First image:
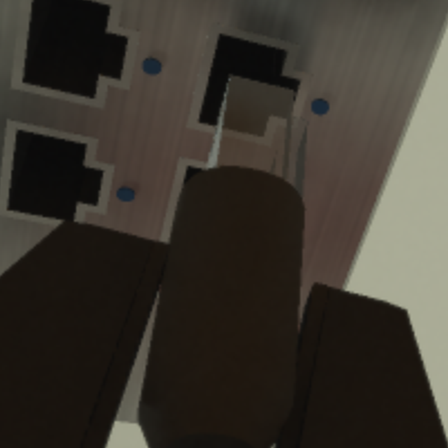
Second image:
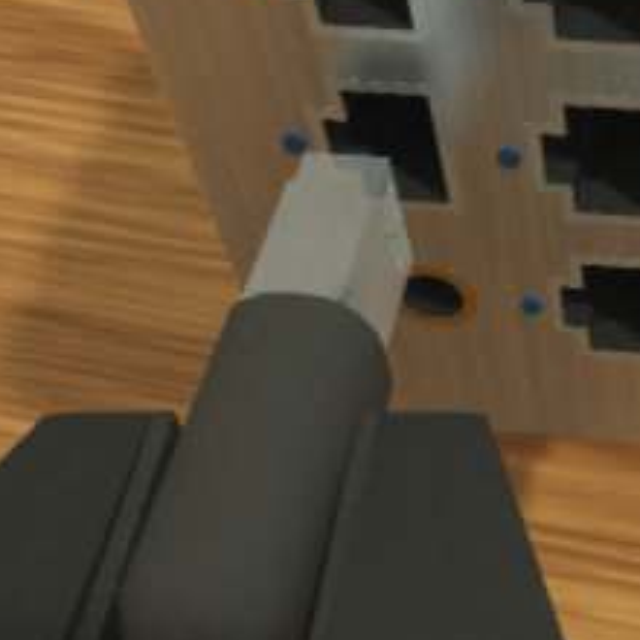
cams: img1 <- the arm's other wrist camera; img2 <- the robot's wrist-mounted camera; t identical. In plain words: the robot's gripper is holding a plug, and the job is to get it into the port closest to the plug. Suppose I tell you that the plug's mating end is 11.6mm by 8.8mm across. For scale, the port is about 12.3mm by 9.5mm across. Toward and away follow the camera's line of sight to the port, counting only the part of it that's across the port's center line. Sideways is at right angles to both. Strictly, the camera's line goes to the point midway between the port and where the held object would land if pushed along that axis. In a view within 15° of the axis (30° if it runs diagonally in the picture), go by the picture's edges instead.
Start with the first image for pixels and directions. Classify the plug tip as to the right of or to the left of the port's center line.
Right

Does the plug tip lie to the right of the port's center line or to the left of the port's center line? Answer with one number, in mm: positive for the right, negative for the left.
1

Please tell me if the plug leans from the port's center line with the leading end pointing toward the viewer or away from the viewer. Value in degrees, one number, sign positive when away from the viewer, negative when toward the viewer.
0.0

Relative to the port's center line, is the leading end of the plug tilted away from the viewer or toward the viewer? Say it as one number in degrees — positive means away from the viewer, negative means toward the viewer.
0.0
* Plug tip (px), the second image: (362, 204)
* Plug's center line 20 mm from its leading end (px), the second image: (294, 402)
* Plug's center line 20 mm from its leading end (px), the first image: (235, 252)
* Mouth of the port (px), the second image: (396, 148)
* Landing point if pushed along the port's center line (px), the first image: (255, 88)
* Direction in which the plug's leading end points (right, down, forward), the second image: [0.10, -0.79, 0.61]
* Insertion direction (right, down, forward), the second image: [0.10, -0.79, 0.61]
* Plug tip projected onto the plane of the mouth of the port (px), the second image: (381, 149)
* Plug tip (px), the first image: (250, 124)
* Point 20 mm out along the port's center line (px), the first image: (226, 205)
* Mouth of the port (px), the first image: (242, 87)

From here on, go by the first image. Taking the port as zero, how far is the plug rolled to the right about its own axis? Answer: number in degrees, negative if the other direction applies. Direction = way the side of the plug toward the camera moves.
0.0

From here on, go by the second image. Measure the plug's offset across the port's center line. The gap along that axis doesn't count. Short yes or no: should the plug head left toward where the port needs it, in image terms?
No
